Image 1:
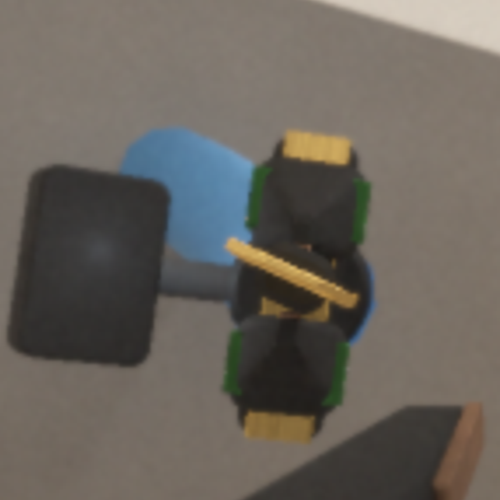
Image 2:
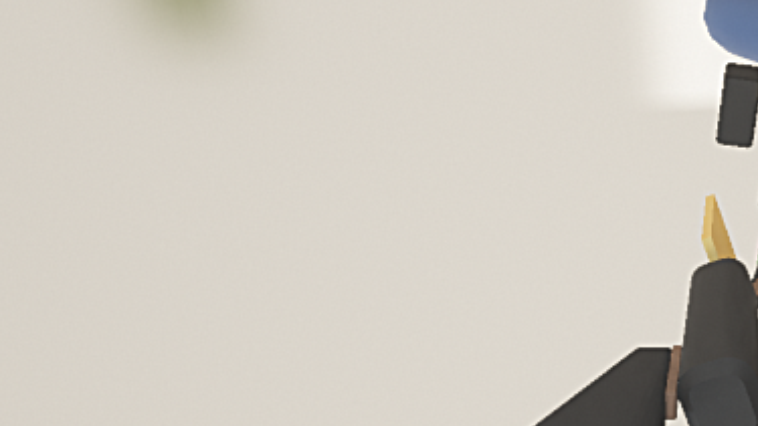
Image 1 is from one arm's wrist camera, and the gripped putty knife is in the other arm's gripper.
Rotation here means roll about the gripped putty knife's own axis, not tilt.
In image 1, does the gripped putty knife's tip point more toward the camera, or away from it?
toward
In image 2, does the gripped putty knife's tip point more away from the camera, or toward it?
away
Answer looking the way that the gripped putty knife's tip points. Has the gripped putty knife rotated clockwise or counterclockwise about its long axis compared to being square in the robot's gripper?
counterclockwise
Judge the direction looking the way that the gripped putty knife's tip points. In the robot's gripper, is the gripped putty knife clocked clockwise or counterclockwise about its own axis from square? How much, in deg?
18° counterclockwise
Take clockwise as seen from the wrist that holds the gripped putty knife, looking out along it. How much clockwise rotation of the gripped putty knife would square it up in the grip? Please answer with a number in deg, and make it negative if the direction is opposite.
18
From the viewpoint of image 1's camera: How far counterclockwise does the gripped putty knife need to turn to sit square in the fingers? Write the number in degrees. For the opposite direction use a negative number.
18
